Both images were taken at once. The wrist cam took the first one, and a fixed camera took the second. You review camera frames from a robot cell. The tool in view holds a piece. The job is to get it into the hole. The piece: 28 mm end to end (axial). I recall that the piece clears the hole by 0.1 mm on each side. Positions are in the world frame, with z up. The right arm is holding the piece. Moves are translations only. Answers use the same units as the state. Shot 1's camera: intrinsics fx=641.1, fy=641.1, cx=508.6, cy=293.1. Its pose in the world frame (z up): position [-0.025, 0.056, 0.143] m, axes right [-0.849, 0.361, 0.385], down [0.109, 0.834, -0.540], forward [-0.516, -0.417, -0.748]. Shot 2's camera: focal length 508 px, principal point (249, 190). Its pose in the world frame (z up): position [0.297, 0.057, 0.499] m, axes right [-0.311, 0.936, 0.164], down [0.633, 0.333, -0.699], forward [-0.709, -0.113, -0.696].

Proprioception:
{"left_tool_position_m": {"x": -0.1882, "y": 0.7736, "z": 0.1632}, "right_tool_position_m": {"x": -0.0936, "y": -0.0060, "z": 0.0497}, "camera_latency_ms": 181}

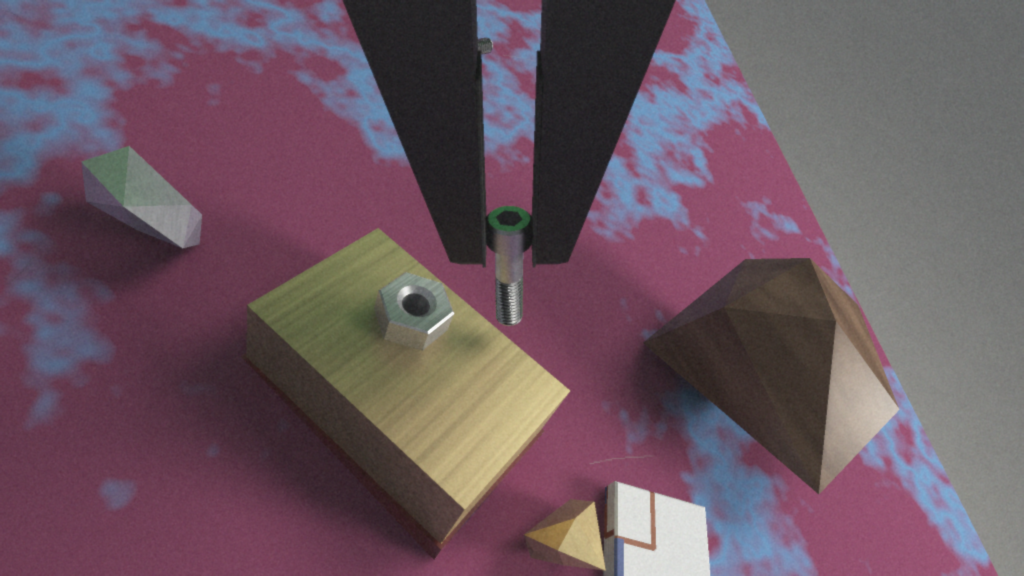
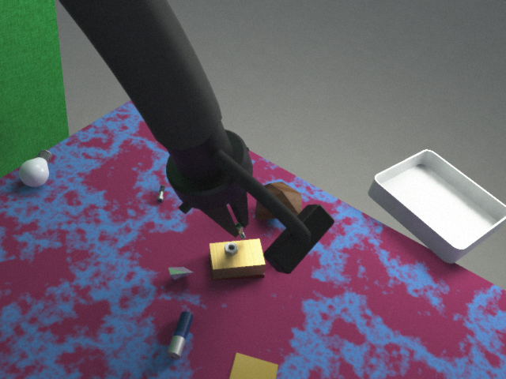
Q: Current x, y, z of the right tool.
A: {"x": -0.0936, "y": -0.0060, "z": 0.0497}
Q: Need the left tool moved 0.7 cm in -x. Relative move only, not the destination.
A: {"x": -0.0070, "y": 0.0000, "z": 0.0000}
